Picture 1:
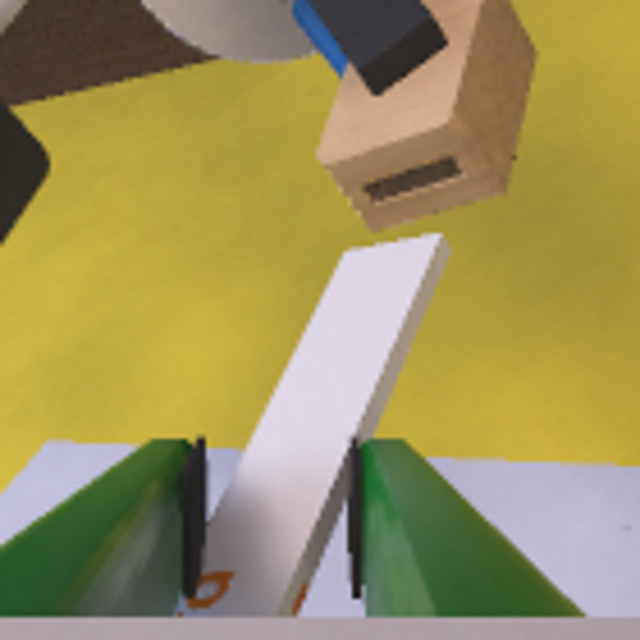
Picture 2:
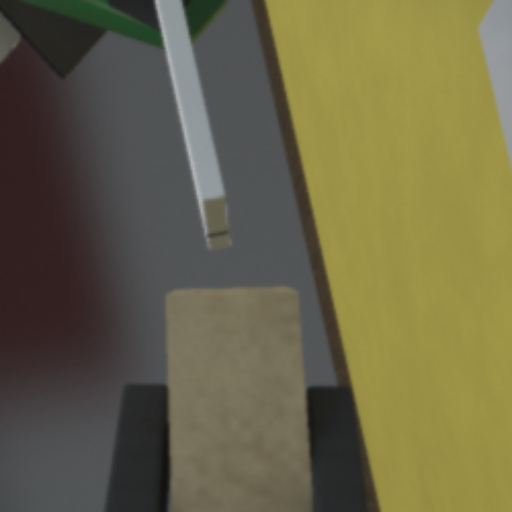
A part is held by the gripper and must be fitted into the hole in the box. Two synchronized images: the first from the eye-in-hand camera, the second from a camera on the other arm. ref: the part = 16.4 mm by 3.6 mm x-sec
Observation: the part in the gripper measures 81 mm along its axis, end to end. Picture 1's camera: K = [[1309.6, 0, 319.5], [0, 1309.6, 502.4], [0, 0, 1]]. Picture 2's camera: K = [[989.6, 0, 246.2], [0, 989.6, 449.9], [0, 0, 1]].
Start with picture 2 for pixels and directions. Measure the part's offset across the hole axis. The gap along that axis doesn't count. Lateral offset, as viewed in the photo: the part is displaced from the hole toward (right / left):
Left

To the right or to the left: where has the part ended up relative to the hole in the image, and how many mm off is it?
To the left, 2 mm

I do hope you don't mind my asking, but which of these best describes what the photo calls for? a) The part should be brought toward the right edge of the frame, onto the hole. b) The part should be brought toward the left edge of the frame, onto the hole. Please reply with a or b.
a

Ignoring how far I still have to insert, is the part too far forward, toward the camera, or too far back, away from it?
It's too far back.

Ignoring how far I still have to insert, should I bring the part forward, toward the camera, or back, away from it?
I should bring it forward.

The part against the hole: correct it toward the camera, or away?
toward the camera

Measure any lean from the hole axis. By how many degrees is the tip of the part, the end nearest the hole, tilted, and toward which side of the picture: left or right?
9° to the right
